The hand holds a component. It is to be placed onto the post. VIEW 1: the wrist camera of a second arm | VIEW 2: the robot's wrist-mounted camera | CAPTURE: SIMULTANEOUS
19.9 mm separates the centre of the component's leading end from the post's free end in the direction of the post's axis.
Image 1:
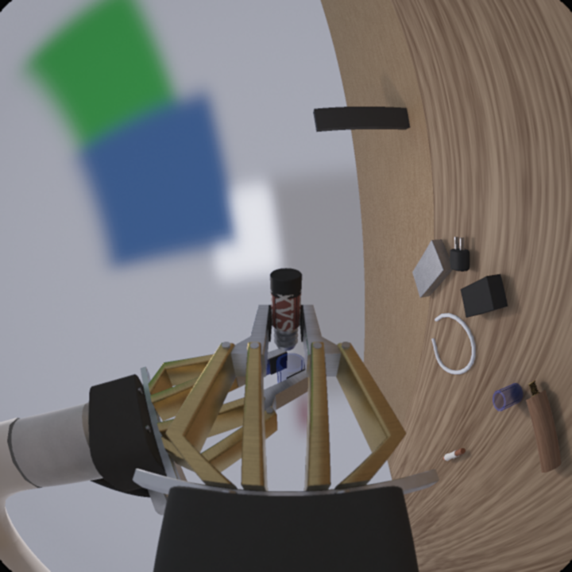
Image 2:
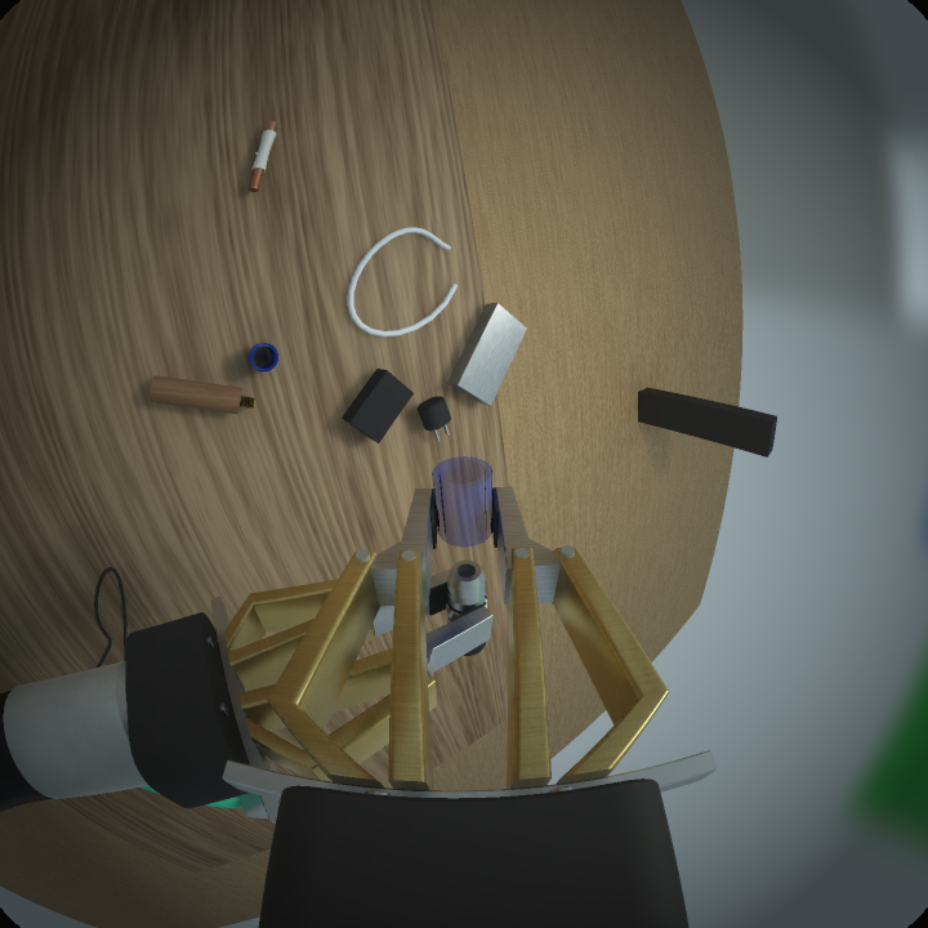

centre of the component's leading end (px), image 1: (291, 362)
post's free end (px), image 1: (285, 344)
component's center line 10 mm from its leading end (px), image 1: (291, 371)
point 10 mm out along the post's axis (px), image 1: (285, 355)
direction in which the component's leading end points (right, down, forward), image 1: [-0.02, -0.91, -0.41]
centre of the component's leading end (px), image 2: (465, 529)
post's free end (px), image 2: (466, 570)
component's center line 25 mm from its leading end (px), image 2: (462, 479)
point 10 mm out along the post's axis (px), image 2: (465, 554)
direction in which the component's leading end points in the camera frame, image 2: [0.05, 0.86, 0.50]
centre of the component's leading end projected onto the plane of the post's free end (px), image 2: (466, 563)
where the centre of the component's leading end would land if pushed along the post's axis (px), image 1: (291, 342)
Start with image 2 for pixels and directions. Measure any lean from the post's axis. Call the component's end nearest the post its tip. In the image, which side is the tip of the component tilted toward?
Right
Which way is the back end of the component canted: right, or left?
It's canted left.
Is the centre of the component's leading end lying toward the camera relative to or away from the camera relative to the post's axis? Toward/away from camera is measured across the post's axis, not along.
away
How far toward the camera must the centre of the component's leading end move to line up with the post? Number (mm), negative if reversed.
5
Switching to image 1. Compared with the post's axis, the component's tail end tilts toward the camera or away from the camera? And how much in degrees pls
toward, 2°
